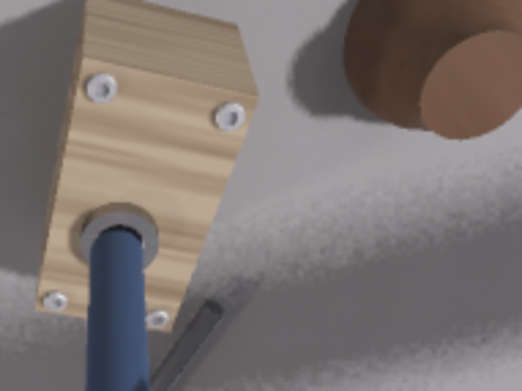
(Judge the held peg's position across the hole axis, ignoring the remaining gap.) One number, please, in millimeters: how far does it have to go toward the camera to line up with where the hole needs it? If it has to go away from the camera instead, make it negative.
-23.3 mm
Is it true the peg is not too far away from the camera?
Yes
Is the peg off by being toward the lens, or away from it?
Toward the lens, 23.3 mm.
